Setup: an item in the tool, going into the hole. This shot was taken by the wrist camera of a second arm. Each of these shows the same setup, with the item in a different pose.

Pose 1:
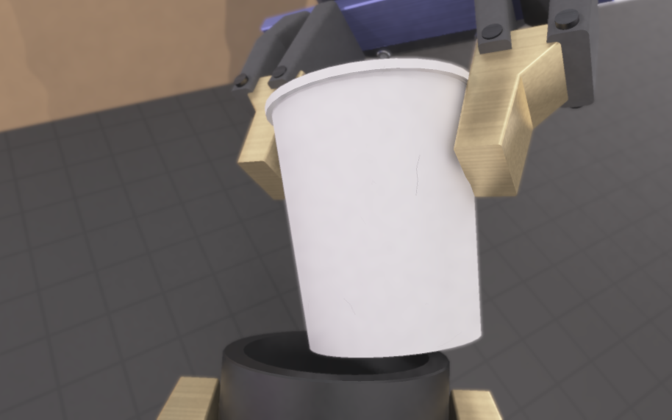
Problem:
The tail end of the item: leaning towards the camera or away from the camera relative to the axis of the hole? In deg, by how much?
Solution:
1 degree away
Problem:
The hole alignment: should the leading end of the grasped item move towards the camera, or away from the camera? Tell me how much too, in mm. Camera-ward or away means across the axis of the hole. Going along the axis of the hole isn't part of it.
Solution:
5 mm away
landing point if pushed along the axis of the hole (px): (393, 358)

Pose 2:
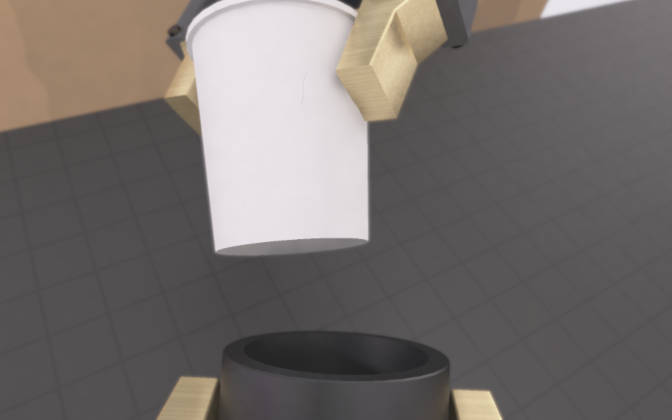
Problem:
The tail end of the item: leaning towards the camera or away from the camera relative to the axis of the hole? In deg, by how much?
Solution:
5 degrees away
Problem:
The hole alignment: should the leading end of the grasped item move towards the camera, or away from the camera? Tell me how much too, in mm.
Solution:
6 mm towards
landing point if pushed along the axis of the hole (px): (287, 343)

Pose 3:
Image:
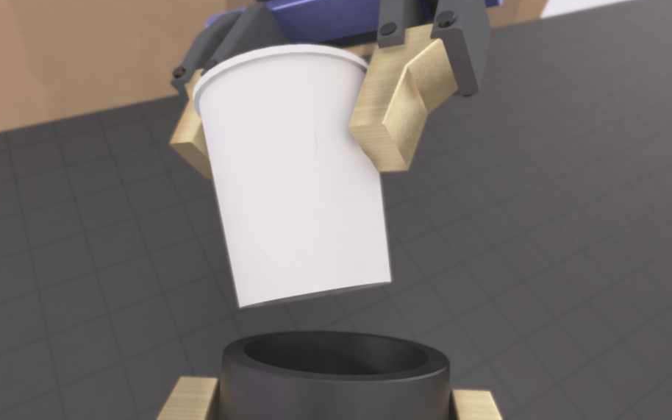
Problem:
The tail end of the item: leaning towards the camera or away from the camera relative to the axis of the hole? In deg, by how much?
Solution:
7 degrees away
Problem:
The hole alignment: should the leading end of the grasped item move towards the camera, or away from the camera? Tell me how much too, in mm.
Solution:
6 mm towards
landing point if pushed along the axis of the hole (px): (314, 343)

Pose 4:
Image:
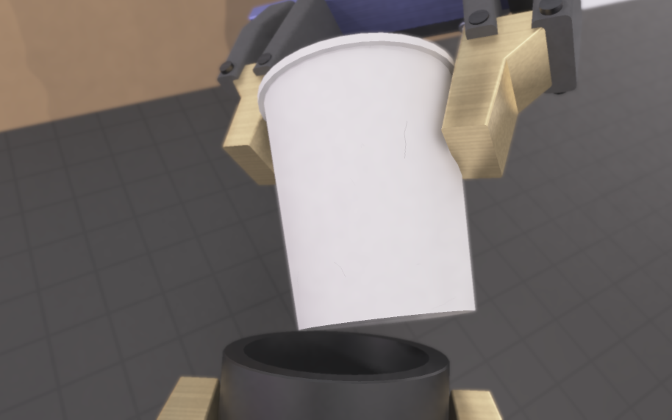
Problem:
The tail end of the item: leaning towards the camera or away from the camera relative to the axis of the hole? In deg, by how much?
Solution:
11 degrees away
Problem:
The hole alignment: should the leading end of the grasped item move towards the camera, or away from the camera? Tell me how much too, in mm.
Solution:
10 mm away
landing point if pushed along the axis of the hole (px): (384, 362)

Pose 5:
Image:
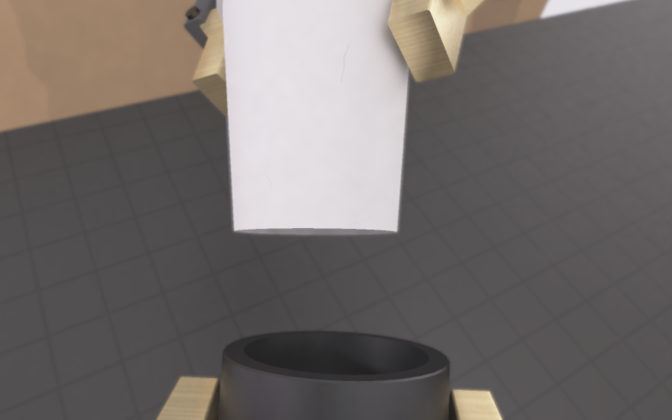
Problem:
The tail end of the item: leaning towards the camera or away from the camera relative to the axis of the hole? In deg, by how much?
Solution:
1 degree away
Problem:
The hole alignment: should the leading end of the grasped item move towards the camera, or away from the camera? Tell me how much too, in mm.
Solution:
3 mm away
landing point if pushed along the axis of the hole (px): (310, 351)

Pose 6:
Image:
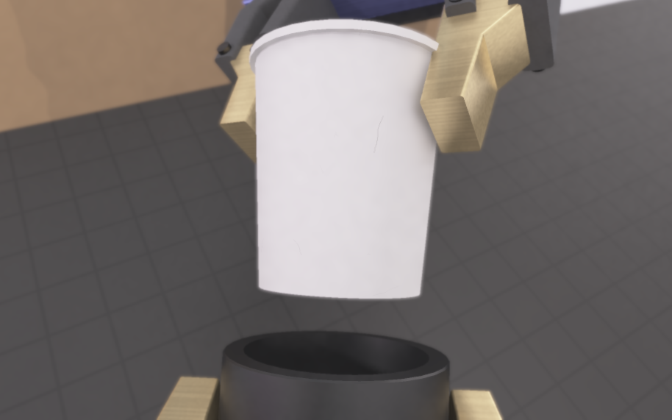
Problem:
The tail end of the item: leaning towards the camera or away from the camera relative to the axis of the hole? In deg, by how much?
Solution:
0 degrees
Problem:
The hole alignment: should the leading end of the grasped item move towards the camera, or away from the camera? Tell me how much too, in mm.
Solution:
0 mm
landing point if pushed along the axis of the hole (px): (336, 350)
